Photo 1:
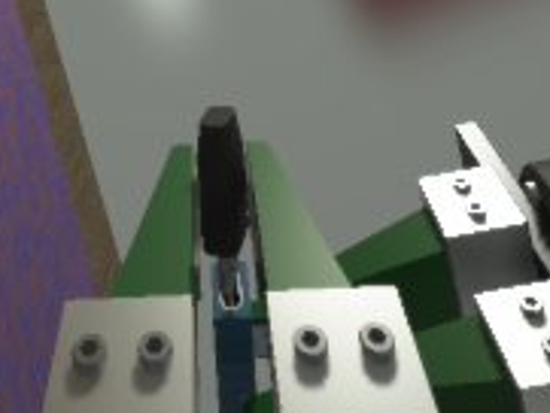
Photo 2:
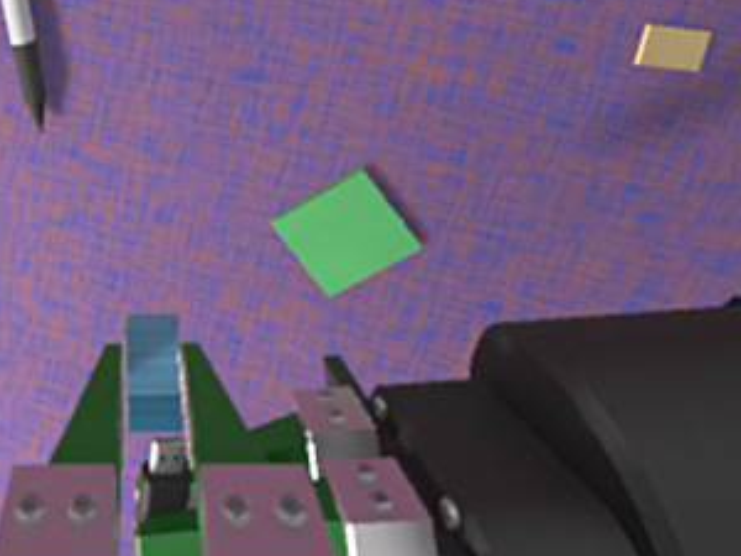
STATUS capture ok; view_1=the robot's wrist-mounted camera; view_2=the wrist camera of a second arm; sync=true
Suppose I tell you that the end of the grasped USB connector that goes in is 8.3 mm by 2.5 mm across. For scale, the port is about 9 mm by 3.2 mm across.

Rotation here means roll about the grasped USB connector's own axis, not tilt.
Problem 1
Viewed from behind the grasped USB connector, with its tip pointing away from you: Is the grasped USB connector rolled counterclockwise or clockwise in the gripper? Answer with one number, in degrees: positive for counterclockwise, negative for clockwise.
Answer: -15
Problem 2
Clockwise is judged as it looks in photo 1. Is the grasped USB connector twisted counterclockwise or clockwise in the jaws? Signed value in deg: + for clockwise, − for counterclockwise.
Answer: 15
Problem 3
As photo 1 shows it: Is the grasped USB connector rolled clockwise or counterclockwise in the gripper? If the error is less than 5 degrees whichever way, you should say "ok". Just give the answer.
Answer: clockwise
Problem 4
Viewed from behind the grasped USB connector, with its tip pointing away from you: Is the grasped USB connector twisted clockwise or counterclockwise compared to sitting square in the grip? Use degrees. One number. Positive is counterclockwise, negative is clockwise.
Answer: -15
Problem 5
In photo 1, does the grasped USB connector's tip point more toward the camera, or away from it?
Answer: away
